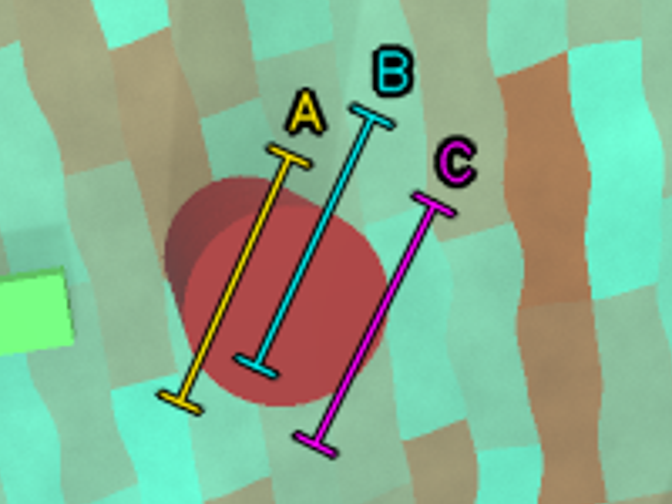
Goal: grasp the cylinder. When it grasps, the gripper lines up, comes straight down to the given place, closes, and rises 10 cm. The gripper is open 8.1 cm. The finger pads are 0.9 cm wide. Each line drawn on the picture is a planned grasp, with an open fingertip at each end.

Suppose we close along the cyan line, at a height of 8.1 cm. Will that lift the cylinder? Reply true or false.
false
